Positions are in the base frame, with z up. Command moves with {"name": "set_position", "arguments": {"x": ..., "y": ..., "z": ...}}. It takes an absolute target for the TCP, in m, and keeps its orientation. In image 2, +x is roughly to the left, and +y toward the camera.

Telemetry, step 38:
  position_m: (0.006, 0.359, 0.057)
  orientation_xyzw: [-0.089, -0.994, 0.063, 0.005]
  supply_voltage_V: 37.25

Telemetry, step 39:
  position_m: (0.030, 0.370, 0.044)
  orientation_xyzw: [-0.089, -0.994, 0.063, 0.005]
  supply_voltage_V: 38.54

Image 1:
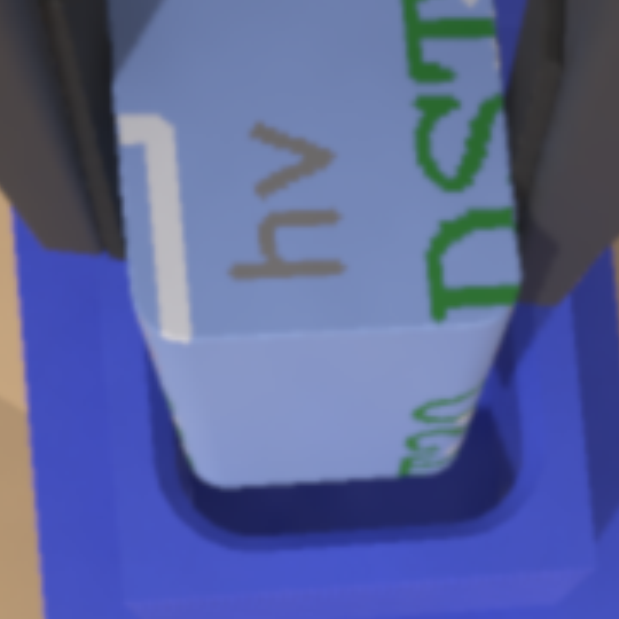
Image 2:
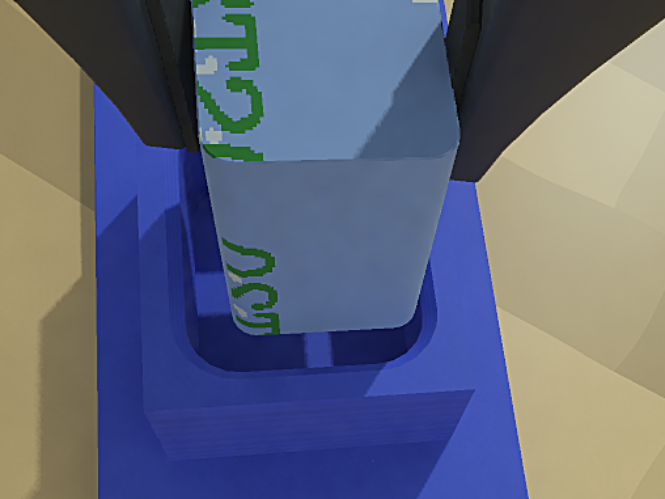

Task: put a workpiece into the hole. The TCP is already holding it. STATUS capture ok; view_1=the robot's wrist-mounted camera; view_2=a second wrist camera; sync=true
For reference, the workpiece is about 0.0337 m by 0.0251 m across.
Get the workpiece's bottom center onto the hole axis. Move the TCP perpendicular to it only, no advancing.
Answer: {"name": "set_position", "arguments": {"x": 0.033, "y": 0.370, "z": 0.044}}
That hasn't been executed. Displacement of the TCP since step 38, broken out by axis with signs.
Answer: (0.024, 0.011, -0.013)
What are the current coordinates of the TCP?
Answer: (0.030, 0.370, 0.044)
